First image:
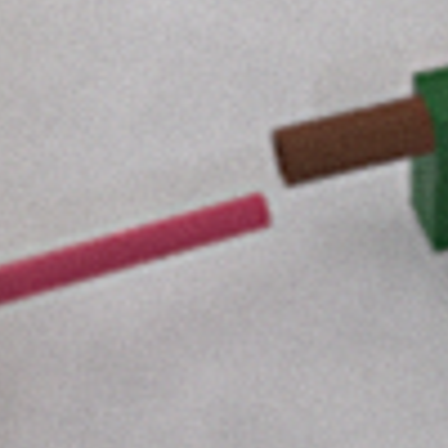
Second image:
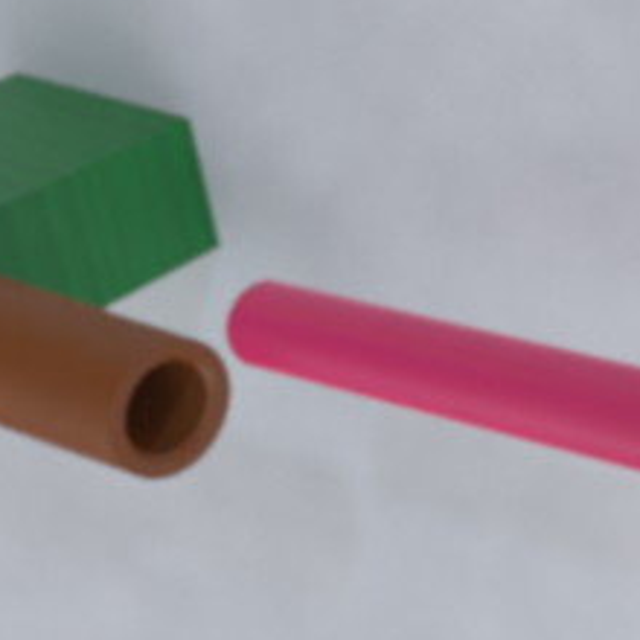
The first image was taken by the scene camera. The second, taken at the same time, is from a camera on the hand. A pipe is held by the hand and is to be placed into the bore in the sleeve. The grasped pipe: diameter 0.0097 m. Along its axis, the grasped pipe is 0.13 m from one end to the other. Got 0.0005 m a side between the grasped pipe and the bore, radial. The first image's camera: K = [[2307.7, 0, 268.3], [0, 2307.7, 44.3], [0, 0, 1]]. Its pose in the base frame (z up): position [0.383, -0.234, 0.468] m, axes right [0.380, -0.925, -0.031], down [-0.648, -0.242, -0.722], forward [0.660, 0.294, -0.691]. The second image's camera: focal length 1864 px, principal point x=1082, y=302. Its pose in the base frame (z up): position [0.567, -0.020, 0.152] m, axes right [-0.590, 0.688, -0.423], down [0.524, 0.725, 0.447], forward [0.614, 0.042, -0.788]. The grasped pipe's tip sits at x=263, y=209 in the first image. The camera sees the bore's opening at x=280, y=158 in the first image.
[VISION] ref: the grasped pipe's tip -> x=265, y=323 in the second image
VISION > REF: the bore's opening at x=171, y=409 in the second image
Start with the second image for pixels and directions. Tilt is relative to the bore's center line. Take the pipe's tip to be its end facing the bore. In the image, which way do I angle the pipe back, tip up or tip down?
Tip up
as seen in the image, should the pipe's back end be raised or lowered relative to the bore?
it should be lowered.
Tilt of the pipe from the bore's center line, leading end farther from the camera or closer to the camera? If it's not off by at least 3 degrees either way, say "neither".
farther
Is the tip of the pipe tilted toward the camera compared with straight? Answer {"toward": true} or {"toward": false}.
{"toward": false}
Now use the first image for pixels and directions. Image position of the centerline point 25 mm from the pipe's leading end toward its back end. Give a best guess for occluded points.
x=172, y=236
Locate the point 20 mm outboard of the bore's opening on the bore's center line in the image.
x=204, y=176
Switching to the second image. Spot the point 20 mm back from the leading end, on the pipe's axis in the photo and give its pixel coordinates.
x=393, y=356
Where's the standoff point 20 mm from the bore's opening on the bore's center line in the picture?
x=312, y=457
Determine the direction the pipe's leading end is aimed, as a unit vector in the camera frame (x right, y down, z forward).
[-0.86, -0.16, 0.48]
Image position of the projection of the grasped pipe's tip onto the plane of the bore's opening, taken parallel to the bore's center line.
x=216, y=308
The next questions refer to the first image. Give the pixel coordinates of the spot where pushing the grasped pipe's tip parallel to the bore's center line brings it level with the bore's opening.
x=290, y=203
